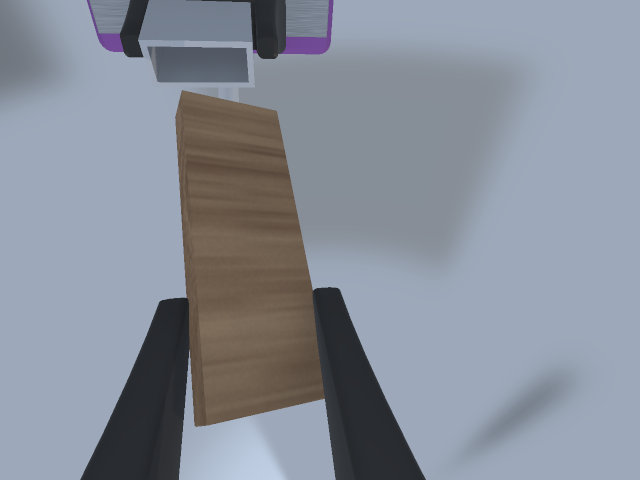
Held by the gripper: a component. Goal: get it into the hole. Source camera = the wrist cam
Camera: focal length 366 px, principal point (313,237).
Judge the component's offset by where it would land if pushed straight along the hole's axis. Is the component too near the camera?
No

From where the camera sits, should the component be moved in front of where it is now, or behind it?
in front

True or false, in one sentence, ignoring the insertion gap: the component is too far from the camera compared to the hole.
True, it is too far from the camera.

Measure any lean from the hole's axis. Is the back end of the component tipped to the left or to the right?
right

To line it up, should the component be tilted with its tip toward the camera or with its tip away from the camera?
Tilt it 9° with its tip away from the camera.

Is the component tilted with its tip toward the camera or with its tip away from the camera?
It's tilted 9° with its tip toward the camera.

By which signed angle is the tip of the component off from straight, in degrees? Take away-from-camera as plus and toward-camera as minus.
-9°

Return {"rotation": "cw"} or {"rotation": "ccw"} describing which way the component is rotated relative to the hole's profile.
{"rotation": "cw"}

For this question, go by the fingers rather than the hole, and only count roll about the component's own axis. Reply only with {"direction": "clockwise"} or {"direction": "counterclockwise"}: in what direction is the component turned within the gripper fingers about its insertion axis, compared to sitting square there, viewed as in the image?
{"direction": "clockwise"}

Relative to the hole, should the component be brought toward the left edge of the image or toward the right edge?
It should be brought toward the left edge.
